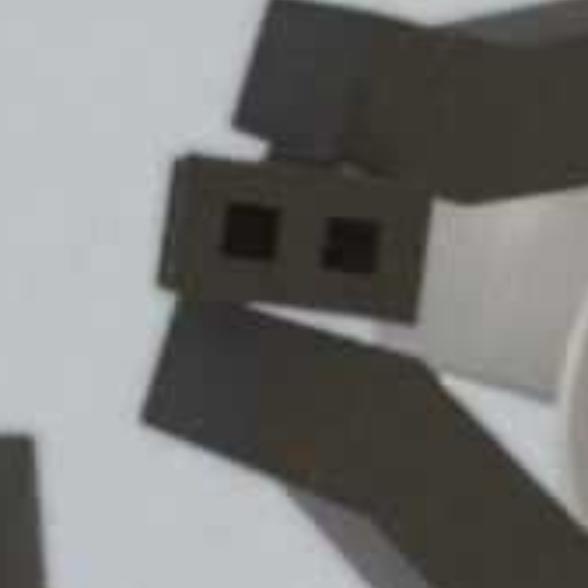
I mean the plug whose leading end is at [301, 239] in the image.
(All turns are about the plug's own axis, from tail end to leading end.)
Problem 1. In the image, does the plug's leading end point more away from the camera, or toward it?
Toward
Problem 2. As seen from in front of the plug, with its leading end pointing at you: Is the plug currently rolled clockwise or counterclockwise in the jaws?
Counterclockwise
